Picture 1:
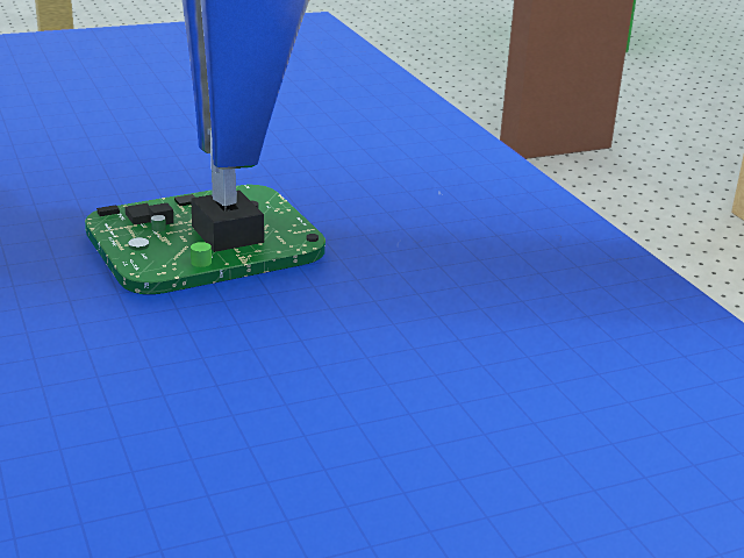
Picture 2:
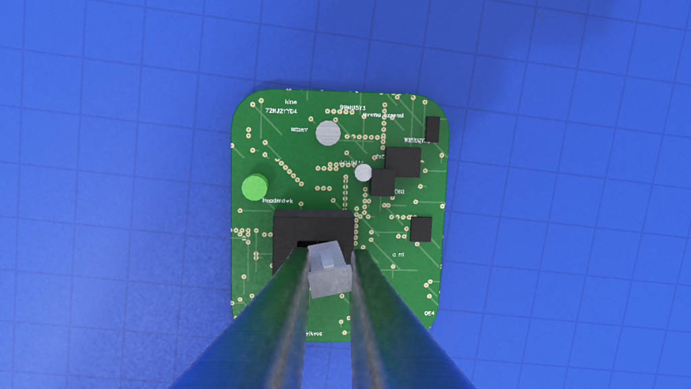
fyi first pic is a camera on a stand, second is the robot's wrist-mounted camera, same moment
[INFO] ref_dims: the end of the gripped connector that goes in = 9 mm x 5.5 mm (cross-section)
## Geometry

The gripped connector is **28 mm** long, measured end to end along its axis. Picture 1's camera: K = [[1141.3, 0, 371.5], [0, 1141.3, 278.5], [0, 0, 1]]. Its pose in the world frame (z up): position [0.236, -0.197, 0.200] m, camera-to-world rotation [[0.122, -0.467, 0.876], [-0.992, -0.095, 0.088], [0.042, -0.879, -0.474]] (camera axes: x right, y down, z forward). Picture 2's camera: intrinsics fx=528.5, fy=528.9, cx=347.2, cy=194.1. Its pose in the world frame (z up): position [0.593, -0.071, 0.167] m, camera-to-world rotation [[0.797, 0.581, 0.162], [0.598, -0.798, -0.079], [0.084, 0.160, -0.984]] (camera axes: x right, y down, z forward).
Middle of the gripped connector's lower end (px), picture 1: [224, 201]
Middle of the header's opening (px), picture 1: [227, 205]
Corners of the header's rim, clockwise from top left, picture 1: [214, 201], [230, 199], [239, 209], [224, 211]
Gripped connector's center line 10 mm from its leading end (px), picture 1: [223, 177]
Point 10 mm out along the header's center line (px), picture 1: [226, 180]
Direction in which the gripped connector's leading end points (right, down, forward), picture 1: [-0.02, 0.89, 0.46]
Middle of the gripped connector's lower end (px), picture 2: [323, 251]
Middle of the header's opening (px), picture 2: [313, 251]
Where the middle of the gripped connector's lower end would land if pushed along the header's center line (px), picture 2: [323, 251]
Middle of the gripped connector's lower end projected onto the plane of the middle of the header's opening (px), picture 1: [224, 202]

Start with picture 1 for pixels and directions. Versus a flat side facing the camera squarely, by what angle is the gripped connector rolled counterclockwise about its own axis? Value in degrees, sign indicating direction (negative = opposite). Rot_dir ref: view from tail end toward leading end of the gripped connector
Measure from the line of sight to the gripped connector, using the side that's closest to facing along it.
32

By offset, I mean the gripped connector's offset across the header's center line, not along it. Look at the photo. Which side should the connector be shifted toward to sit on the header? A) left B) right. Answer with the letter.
B

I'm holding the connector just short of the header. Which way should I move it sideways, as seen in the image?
Right.

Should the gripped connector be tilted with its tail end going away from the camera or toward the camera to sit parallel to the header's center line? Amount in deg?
Toward, 1 degree

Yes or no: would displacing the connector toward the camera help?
Yes

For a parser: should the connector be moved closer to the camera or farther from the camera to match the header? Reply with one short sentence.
It should be moved closer to the camera.

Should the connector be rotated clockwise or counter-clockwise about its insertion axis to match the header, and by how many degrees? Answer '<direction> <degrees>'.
clockwise 11

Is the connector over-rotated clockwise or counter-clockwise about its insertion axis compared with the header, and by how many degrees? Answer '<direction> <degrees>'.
counter-clockwise 11

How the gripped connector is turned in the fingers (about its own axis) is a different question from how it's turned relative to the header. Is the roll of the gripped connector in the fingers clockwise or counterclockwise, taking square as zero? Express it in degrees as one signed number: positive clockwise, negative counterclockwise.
-12

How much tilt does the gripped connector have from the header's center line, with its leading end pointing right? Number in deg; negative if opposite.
1

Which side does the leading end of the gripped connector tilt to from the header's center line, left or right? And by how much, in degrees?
Right, 1 degree

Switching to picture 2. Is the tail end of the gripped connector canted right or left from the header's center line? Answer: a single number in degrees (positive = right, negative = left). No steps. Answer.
2

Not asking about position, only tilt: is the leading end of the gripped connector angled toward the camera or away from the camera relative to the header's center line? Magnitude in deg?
0 degrees
